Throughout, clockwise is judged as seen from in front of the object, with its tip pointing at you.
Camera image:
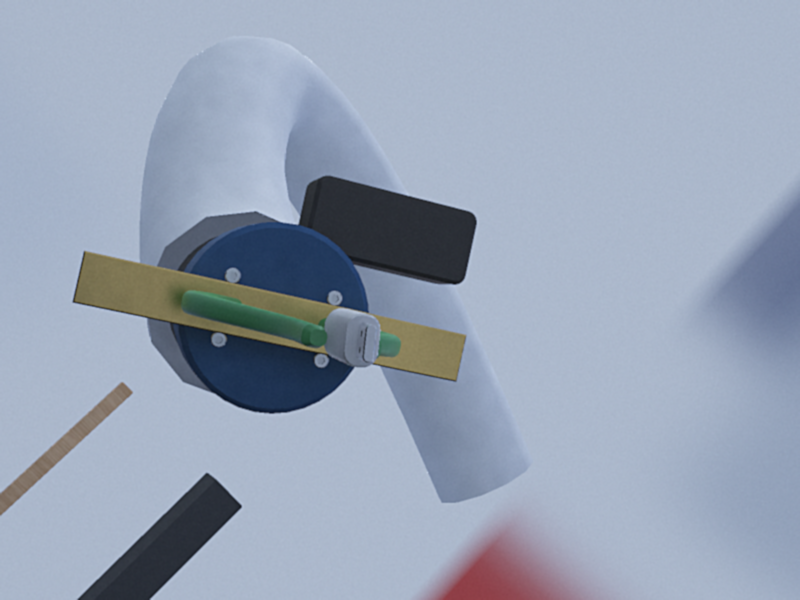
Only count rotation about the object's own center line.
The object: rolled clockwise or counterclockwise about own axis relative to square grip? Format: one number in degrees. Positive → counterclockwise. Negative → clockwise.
6

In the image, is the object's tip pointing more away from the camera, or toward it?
Toward

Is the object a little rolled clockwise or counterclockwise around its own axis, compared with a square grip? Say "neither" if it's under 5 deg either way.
Counterclockwise
